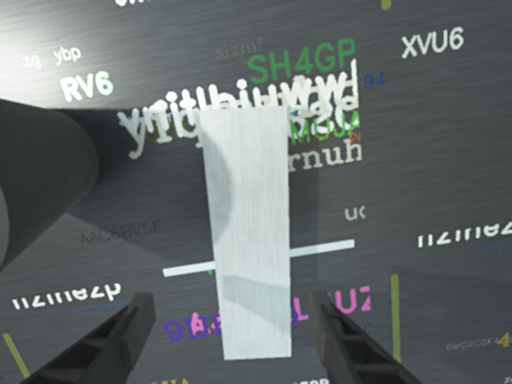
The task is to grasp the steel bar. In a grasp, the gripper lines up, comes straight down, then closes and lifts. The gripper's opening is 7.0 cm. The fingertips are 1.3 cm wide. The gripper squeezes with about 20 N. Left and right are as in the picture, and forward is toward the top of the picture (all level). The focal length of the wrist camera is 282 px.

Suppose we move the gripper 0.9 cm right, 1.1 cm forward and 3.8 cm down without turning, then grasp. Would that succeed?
Yes

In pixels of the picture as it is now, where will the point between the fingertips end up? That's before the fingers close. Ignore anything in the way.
[251, 244]

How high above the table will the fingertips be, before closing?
1.1 cm

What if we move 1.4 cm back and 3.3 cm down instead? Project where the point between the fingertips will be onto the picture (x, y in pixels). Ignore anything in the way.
[236, 287]

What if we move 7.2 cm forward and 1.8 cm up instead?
[222, 155]

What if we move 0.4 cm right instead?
[239, 306]
